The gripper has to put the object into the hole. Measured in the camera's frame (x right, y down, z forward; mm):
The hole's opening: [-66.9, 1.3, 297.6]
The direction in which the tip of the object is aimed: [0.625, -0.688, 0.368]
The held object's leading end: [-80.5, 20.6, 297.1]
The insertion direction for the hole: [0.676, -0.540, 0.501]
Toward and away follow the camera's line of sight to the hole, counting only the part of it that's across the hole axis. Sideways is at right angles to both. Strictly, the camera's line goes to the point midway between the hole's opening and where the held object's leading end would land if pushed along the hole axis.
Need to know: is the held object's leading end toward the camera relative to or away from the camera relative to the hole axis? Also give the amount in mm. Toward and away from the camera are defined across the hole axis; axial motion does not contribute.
away, 10 mm
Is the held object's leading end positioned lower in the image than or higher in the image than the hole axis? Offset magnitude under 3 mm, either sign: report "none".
lower
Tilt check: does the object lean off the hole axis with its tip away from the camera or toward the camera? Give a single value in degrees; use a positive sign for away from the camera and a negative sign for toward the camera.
-7
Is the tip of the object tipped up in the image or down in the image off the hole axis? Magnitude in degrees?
up, 9 deg
